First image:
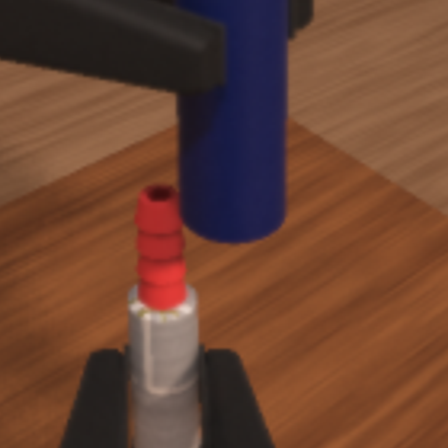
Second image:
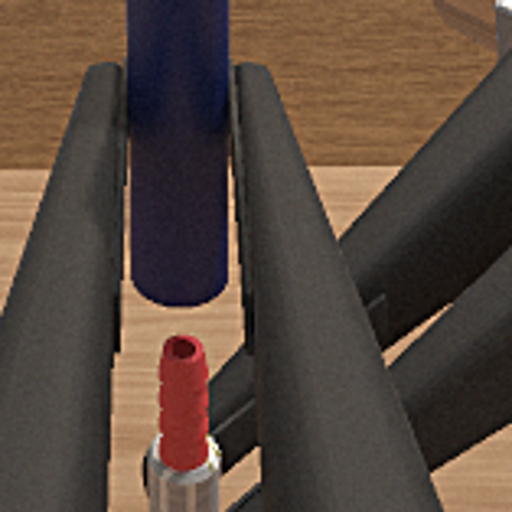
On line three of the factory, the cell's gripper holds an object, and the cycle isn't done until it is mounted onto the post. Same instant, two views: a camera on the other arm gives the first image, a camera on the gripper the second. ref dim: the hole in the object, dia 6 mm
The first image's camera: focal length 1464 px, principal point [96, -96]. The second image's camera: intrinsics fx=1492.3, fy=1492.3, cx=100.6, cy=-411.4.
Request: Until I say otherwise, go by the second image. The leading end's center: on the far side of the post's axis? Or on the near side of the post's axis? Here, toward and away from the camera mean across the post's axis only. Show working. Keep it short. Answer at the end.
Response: The second image: leading end at [179, 275], post at [183, 348]
The first image: leading end at [232, 214], post at [159, 195]
Let g be the gap along the axis, d the offset away from the second image's camera, and s the offset to the right in the second image
s ≈ -0.4 mm
In the second image it looks 7.3 mm out along the axis: 0.76 g + 0.66 d = 7.3
In the first image it looks -2.1 mm out along the axis: 0.83 g - 0.36 d - 0.42 s = -2.1
Solving: g = 1.4 mm, d = 9.5 mm
Final answer: far side
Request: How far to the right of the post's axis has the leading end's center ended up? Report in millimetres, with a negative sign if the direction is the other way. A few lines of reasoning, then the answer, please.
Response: Leading end at [179, 275], post at [183, 348]
Gap along the axis ≈ 1.4 mm
Pushed straight on, it lands at [179, 286]
Its miss has a component of 3.5 px left
Scale that way ≈ 9.12 px/mm
Offset = 3.5 / 9.12 = 0.4 mm
Final answer: -0.4
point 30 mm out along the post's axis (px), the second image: [181, 99]
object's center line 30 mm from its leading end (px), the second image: [177, 36]
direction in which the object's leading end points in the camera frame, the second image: [0.02, 0.97, 0.24]
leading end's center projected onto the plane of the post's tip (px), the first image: [232, 225]
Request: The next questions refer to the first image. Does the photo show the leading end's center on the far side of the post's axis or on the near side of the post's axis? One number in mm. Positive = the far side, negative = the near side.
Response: -5.7
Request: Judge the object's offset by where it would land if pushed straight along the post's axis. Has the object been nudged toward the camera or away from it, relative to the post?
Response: Toward it
